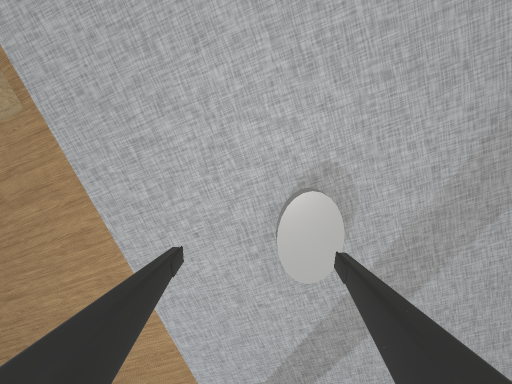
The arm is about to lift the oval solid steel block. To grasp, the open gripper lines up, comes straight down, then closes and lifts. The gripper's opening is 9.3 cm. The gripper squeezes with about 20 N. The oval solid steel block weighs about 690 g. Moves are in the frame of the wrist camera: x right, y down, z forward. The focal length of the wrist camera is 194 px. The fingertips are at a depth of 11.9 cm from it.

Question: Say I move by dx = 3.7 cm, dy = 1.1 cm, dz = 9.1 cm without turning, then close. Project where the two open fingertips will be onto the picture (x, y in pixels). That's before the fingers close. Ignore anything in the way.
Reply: (248, 237) and (335, 239)

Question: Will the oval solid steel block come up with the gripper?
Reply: No

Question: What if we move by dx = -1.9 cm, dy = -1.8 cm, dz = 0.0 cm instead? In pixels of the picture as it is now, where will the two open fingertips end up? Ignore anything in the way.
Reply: (152, 224) and (303, 229)

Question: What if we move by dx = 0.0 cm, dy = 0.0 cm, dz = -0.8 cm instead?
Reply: (178, 258) and (340, 264)

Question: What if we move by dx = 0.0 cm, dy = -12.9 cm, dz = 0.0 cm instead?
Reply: (183, 45) and (334, 47)
